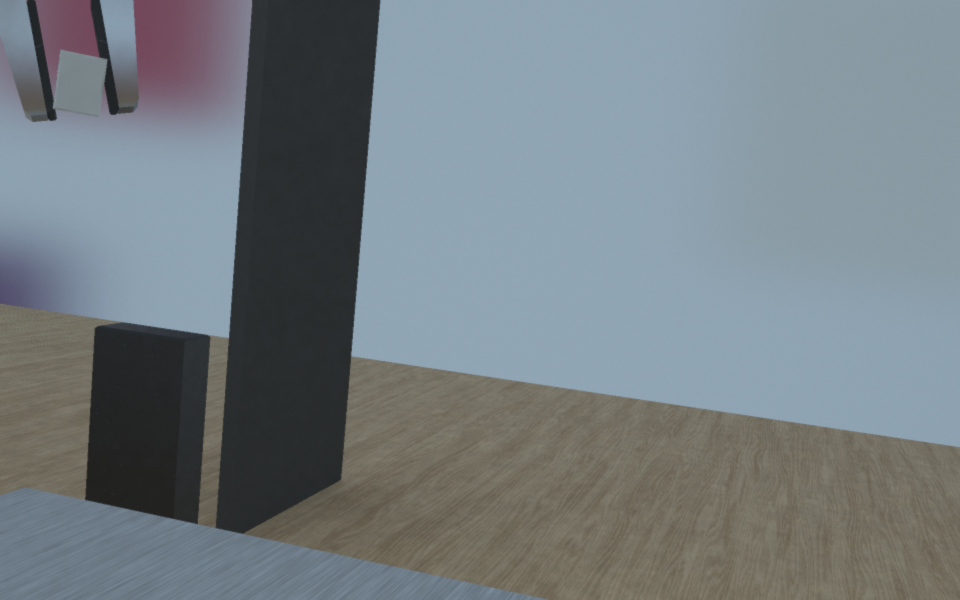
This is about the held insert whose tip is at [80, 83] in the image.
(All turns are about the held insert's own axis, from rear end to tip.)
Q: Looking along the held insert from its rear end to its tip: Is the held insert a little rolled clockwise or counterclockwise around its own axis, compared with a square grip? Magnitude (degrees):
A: counterclockwise, 17°

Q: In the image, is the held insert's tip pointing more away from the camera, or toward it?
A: toward

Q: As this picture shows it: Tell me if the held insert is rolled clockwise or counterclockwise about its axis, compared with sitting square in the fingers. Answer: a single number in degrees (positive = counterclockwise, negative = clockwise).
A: -17

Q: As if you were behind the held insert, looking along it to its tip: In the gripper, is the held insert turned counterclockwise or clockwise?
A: counterclockwise
